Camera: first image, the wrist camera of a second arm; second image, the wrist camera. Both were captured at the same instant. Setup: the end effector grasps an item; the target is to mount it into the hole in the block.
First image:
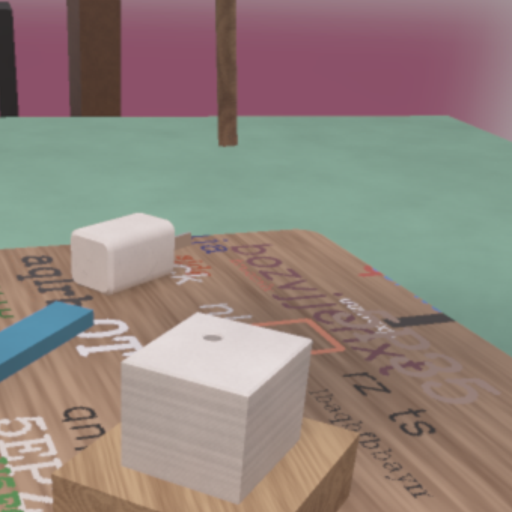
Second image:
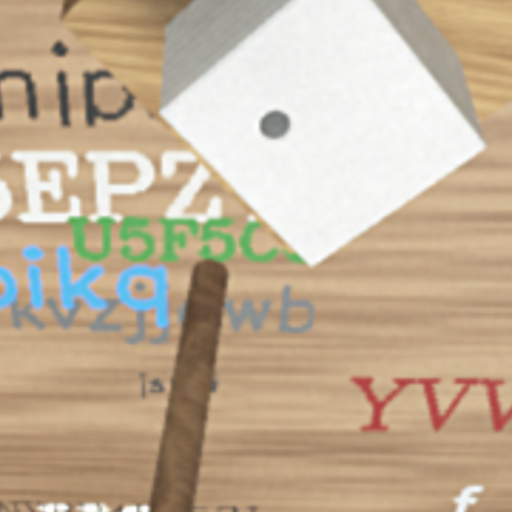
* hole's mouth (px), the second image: (274, 126)
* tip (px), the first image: (227, 145)
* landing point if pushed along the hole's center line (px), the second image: (212, 97)
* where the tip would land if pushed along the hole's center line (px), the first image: (216, 321)
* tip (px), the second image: (210, 274)
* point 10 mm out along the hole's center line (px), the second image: (277, 161)
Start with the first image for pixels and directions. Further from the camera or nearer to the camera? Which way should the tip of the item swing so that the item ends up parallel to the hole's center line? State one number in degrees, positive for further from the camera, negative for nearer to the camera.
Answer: 4
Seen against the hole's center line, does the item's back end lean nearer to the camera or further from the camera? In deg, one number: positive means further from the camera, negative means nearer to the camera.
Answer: 4
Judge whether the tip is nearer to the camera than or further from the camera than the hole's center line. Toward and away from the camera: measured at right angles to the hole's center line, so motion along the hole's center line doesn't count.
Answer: further
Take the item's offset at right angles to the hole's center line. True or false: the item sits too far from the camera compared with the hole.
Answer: True
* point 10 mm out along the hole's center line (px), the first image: (215, 298)
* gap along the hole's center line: 44 mm
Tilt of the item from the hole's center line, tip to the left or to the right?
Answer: right
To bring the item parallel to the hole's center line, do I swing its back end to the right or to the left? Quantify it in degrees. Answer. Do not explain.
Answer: 5° right
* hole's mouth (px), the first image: (212, 336)
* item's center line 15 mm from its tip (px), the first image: (226, 74)
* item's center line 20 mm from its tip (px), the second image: (191, 387)
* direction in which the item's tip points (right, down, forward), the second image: [0.14, -0.77, 0.62]
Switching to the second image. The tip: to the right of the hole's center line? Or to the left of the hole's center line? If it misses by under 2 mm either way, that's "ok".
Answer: left
